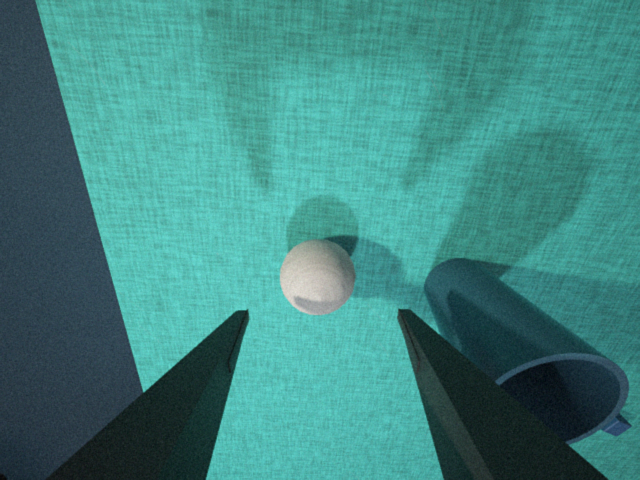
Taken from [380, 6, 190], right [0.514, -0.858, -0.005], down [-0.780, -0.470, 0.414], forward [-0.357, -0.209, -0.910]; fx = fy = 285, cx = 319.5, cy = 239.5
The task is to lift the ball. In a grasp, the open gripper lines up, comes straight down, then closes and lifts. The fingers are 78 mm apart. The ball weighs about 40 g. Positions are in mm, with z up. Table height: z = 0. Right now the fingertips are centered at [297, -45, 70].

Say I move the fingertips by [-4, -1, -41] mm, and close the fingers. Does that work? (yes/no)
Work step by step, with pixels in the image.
Open fingertips: [262, 279] and [380, 278]
Their height above the table: 29 mm
Way in: clear.
The fingers overlap it by 22 mm from their tips.
Width at the pads: 49 mm
Once gripped, the pads press on it about 10° from head-on.
Weight: about 40 g
Center of mass: [317, 276], 1 mm horizontally from the middle of where it's gripped
The pads can hold that.
Answer: yes
